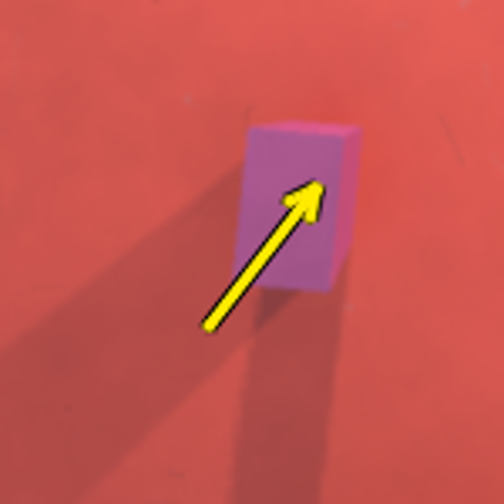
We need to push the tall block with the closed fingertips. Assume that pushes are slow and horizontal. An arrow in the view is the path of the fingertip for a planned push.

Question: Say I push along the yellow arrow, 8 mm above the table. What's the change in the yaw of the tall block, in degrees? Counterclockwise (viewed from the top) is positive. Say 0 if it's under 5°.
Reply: 0
